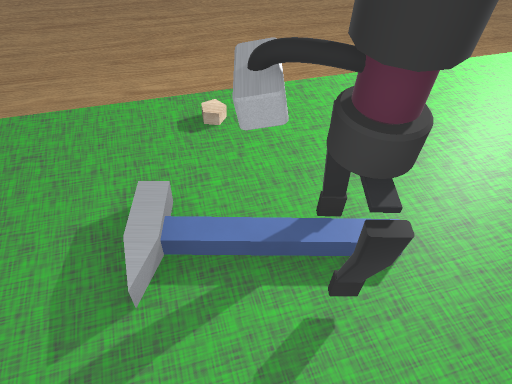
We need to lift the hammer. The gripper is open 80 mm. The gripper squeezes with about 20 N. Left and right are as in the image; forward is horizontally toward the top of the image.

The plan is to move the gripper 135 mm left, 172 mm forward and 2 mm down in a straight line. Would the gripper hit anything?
Yes.
